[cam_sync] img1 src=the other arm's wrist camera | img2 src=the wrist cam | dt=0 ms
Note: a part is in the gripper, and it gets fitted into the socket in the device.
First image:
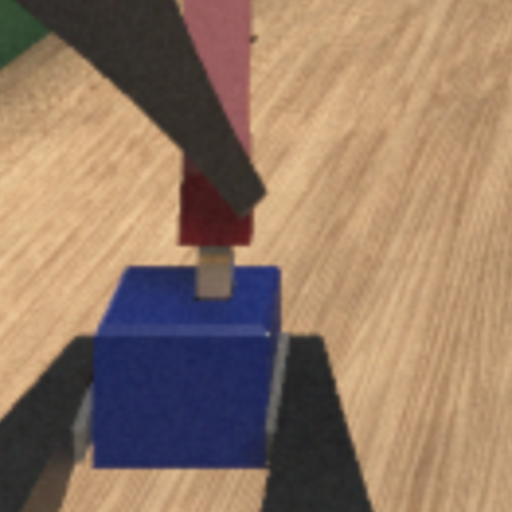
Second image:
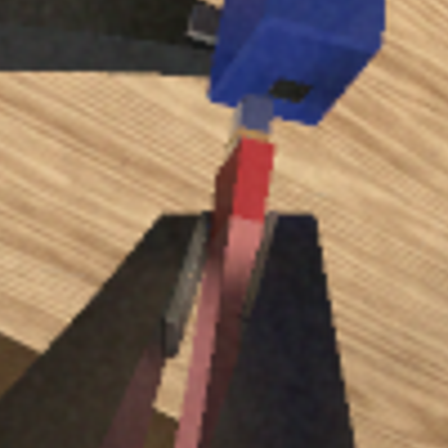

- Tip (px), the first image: (215, 291)
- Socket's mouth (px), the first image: (214, 290)
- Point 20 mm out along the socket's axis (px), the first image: (216, 130)
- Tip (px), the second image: (254, 102)
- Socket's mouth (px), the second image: (289, 90)
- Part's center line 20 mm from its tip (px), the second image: (227, 284)
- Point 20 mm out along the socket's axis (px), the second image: (267, 268)
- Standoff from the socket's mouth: 2.0 mm
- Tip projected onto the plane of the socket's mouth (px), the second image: (256, 86)
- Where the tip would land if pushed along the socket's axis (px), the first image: (215, 308)
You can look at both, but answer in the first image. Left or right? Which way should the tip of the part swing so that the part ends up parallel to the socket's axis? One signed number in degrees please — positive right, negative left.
0.0
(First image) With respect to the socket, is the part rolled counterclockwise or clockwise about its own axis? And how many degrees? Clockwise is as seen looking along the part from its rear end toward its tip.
Hard to tell from this view: probably between 17.0° clockwise and 17.0° counterclockwise. A closer look or another angle would help.
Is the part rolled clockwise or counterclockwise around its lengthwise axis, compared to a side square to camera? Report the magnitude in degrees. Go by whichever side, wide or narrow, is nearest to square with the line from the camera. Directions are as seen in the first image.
Unclear from this view: probably between 39.0° clockwise and 15.0° counterclockwise. I'd look again from closer, or from another side.
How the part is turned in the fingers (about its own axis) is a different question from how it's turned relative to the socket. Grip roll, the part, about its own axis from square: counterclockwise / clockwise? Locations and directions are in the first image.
Clockwise
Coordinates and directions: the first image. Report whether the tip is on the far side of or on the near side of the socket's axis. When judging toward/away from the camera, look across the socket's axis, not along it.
Near side
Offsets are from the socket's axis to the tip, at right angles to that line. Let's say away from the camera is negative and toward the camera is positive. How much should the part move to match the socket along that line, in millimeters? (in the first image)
-4.1 mm
